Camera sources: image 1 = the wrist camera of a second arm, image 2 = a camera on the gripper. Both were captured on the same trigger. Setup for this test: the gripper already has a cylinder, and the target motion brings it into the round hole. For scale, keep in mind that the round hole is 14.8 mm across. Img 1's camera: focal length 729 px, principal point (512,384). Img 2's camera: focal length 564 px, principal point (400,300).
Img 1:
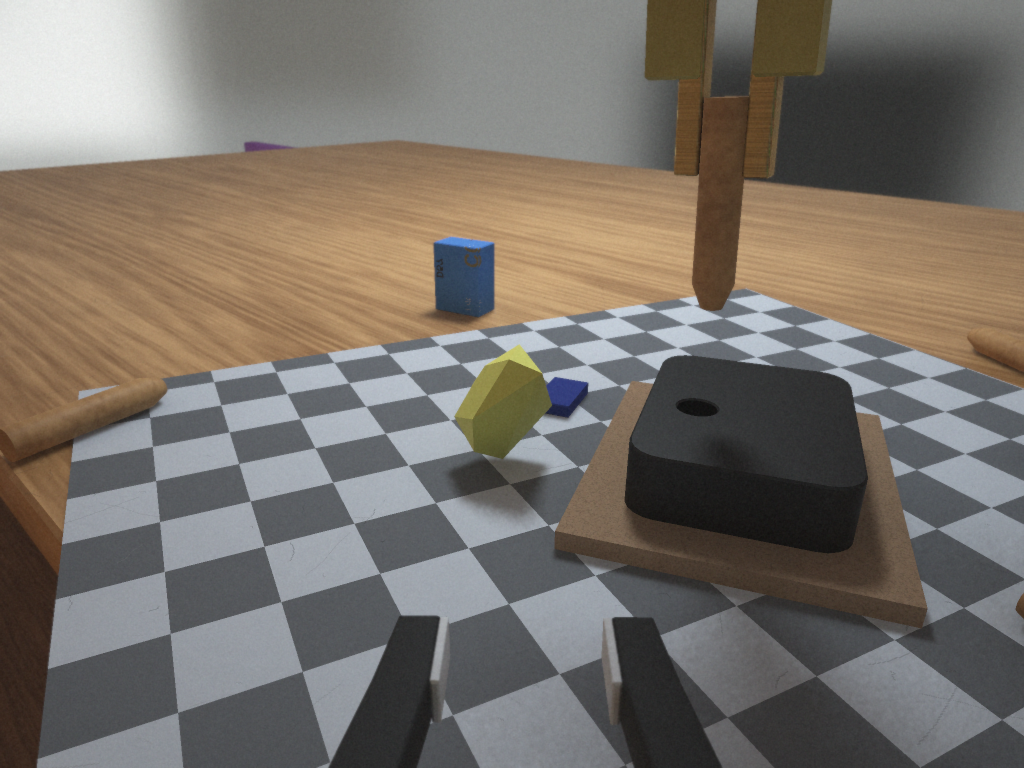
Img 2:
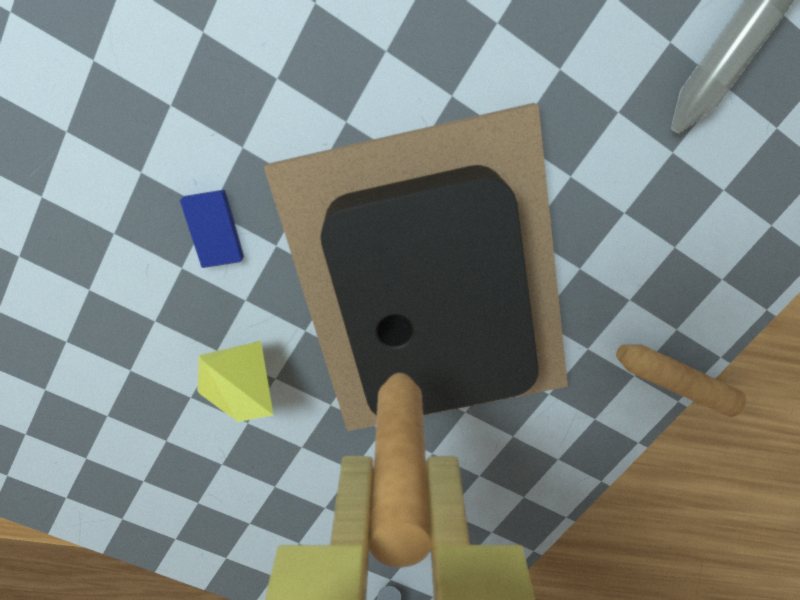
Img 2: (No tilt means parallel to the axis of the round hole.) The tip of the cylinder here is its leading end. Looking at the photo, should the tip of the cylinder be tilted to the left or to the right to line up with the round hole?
To the left.
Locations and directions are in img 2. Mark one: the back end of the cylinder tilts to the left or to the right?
left
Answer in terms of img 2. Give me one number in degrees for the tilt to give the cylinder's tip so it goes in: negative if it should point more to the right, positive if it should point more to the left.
+3°
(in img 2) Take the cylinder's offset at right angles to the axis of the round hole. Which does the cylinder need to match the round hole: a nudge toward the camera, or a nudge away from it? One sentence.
It needs a nudge away from the camera.
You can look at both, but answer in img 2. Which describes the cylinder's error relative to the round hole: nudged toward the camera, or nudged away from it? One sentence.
It's nudged toward the camera.
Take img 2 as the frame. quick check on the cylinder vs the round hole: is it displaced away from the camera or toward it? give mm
toward the camera, 0.7 mm
